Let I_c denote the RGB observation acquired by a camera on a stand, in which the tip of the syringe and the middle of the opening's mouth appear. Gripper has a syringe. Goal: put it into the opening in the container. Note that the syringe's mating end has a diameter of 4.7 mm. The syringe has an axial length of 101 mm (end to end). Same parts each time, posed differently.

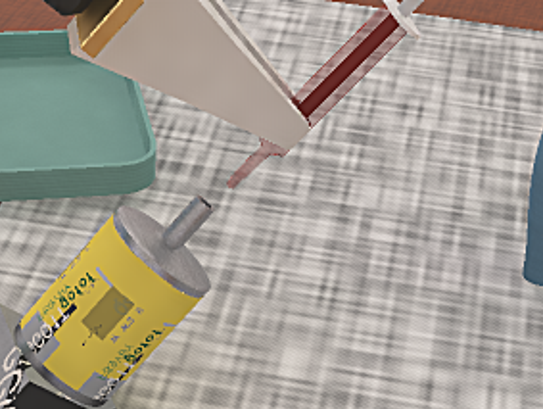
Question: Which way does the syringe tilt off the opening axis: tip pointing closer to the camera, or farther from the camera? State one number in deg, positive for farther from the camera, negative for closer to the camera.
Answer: 5
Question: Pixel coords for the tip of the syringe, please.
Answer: (229, 185)
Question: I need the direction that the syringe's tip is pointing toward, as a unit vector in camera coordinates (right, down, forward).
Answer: [-0.68, 0.61, 0.41]

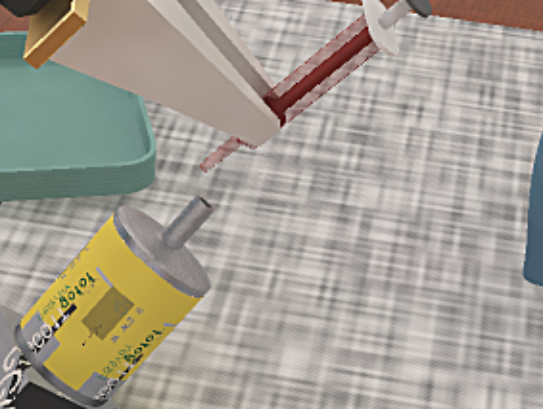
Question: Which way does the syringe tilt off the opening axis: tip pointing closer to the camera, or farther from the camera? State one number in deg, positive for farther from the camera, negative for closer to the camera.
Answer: 17
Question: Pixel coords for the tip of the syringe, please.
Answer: (202, 168)
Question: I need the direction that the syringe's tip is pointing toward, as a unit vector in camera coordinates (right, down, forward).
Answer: [-0.69, 0.44, 0.57]
